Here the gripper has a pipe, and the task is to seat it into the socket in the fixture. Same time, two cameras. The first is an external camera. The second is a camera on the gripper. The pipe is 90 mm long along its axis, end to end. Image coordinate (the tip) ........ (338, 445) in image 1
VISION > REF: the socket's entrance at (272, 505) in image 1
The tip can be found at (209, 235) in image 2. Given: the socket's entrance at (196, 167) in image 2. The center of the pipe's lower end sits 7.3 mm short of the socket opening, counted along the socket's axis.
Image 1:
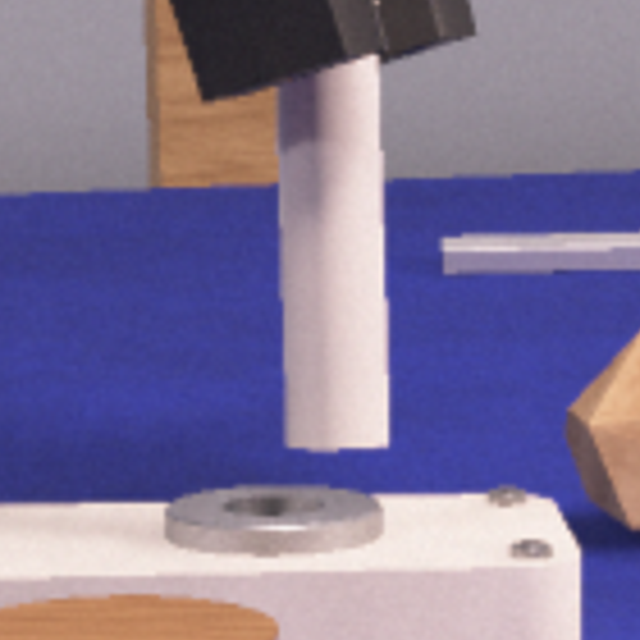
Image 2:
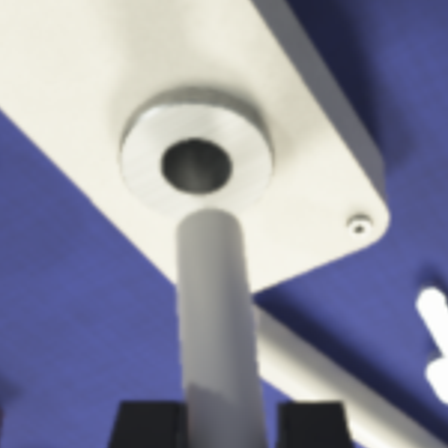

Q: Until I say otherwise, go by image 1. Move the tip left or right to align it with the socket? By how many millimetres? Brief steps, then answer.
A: Tip at (338, 445), socket at (272, 505)
Gap along the axis ≈ 7.3 mm
Pushed straight in, it lands at (339, 507)
Its miss has a component of 66.6 px right
Scale that way ≈ 8.77 px/mm
Offset = 66.6 / 8.77 = 7.6 mm
So: Left, 7.6 mm
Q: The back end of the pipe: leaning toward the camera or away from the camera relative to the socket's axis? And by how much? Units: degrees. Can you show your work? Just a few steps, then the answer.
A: If it were straight, the pipe would be seen about 80° from end-on
It's seen about 86° from end-on
Its back end leans 86 - 80 = 6° away from the camera, so its tip points toward the camera
So: Away, 6°
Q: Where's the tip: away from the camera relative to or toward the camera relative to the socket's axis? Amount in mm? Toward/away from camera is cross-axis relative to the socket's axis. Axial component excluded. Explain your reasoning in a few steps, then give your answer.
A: Image 1: tip at (338, 445), socket at (272, 505)
Image 2: tip at (209, 235), socket at (196, 167)
Let g be the gap along the axis, d the offset away from image 1's camera, and s the offset to the right in image 1
s ≈ 7.6 mm
In image 1 it looks 6.8 mm out along the axis: 0.98 g + 0.19 d = 6.8
In image 2 it looks 2.5 mm across the axis (right is positive): 0.83 d + 0.56 s = 2.5
Solving: g = 7.3 mm, d = -2.1 mm
So: Toward, 2.1 mm
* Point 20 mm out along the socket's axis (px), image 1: (268, 334)
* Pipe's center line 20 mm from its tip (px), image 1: (332, 270)
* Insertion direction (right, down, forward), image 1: [0.04, 0.99, 0.13]
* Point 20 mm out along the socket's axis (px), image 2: (192, 261)
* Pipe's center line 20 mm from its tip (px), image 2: (217, 326)
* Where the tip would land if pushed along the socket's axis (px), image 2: (210, 203)
